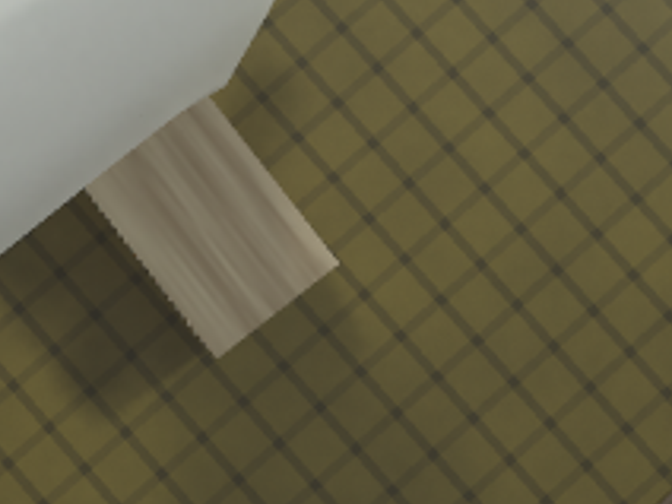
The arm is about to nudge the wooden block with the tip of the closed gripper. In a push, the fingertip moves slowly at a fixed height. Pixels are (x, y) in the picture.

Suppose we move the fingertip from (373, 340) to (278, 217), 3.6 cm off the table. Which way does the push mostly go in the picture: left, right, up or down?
up

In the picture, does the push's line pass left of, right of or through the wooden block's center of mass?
Right of it

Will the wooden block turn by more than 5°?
Yes
